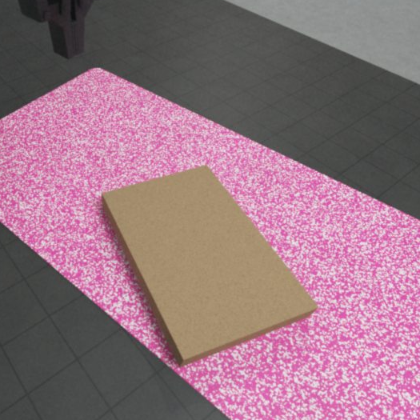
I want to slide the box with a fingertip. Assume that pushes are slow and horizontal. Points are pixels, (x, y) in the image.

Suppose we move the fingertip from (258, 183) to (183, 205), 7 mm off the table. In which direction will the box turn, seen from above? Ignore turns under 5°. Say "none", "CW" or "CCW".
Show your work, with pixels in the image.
In the image, it goes mostly left.
The center of mass is at (195, 249).
The push's line passes above the center of mass.
Pushing left, above the center of mass, turns it counterclockwise.
Answer: CCW
